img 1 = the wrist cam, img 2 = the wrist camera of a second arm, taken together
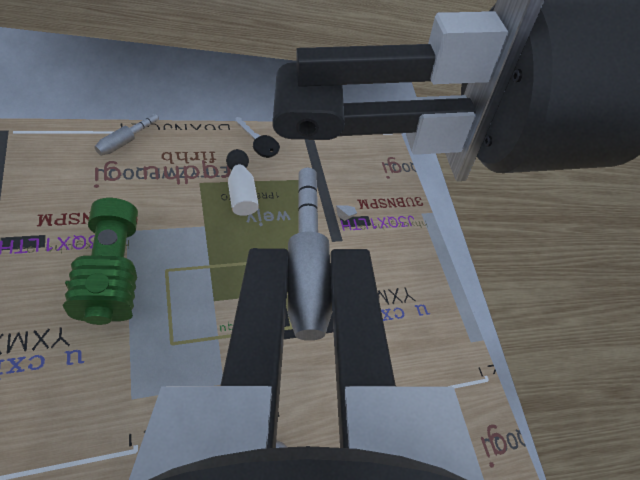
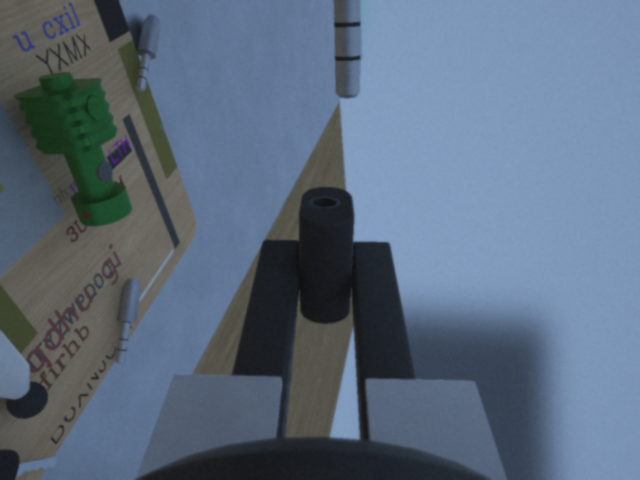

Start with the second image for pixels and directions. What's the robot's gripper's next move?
Swing the held audio plug's tail end 3° right, pivoting on its tip. Move the held audio plug 5.5 mm left. Then push it straight in.
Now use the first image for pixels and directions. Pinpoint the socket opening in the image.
[307, 127]
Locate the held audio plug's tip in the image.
[307, 171]
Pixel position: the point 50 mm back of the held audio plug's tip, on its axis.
[309, 300]
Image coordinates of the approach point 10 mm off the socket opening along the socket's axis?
[307, 145]
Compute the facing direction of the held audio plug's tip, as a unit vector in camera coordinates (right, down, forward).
[-0.03, -0.84, 0.54]
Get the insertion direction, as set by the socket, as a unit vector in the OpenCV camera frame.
[-0.01, -0.81, 0.58]
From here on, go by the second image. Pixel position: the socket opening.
[324, 202]
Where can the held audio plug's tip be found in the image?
[347, 96]
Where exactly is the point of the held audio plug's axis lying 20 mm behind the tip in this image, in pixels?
[347, 10]
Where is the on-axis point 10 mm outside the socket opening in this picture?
[325, 169]
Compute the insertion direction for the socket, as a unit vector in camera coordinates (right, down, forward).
[-0.01, 0.89, 0.45]
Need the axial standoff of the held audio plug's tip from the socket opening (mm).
29.7 mm
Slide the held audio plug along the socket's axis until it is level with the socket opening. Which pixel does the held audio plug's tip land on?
[343, 203]
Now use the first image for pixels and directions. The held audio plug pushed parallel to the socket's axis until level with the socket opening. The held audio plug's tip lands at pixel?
[308, 116]
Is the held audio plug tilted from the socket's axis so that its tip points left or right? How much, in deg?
left, 1°
